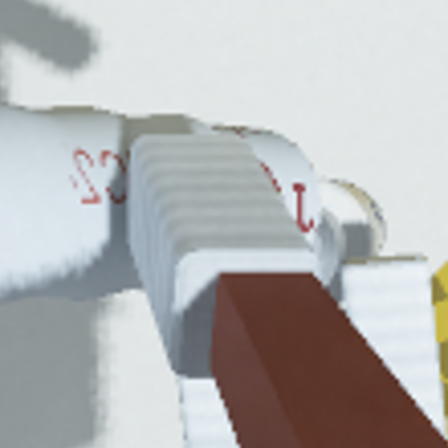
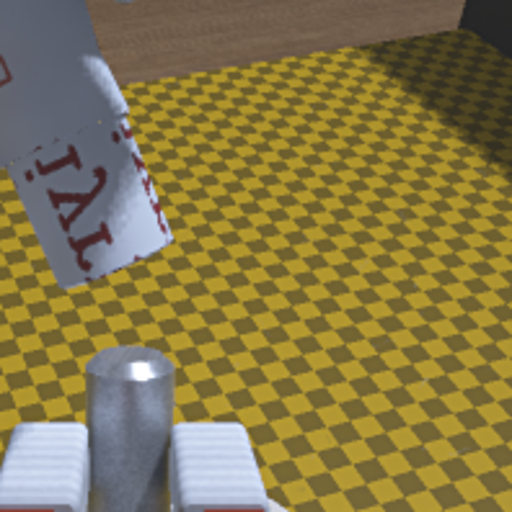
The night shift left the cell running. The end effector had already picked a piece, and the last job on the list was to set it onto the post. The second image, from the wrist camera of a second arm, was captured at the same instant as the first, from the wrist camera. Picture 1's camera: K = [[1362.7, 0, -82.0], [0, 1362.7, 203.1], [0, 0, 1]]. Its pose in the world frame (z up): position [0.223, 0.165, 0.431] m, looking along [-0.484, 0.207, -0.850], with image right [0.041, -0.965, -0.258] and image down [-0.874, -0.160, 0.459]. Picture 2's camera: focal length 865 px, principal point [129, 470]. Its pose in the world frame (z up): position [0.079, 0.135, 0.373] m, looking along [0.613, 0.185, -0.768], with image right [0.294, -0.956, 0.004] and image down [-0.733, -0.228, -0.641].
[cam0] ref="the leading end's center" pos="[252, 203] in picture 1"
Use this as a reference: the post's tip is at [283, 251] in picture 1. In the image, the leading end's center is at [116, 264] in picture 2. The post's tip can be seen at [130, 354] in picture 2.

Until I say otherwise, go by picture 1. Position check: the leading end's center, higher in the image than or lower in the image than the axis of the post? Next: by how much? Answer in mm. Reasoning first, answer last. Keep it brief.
Leading end at [252, 203], post at [283, 251]
Gap along the axis ≈ 9.6 mm
Pushed straight on, it lands at [262, 203]
Its miss has a component of 48.7 px toward the top of the picture
Scale that way ≈ 9.59 px/mm
Offset = 48.7 / 9.59 = 5.1 mm
Answer: higher, 5.1 mm
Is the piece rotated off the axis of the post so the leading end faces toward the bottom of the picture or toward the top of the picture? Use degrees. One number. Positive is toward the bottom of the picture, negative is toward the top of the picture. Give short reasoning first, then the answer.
Leading end at [252, 203]
30 mm back along its center line: [67, 202]
If it were straight, that would be at [210, 205]
The difference has a component of 2.1 px toward the top of the picture
At about 12.58 px/mm, that's 2.1 / 12.58 = 0.2 mm
Its back end leans asin(0.2 / 30) = 0° that way
Answer: 0
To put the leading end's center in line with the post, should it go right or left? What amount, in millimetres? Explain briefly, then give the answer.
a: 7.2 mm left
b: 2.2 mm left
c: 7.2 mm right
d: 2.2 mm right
Leading end at [252, 203], post at [283, 251]
Gap along the axis ≈ 9.6 mm
Pushed straight on, it lands at [262, 203]
Its miss has a component of 21.9 px left
Scale that way ≈ 9.87 px/mm
Offset = 21.9 / 9.87 = 2.2 mm
Answer: d
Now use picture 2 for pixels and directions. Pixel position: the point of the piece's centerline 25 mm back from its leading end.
[28, 52]
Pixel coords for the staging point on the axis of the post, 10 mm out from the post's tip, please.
[130, 269]
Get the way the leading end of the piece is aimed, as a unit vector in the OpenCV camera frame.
[0.39, 0.87, 0.32]
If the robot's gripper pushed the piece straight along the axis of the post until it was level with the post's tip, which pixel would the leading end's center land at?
[116, 342]
